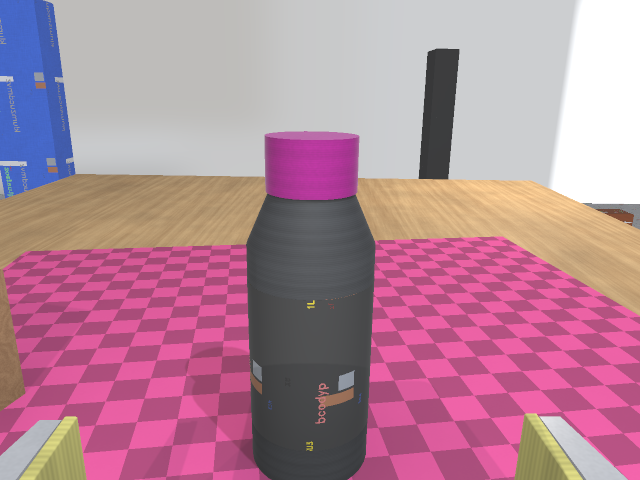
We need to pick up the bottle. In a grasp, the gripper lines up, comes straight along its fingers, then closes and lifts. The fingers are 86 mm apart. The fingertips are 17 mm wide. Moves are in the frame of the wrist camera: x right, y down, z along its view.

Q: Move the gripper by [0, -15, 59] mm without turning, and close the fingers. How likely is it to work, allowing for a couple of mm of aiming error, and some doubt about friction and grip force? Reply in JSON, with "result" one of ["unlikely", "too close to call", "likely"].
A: {"result": "too close to call"}
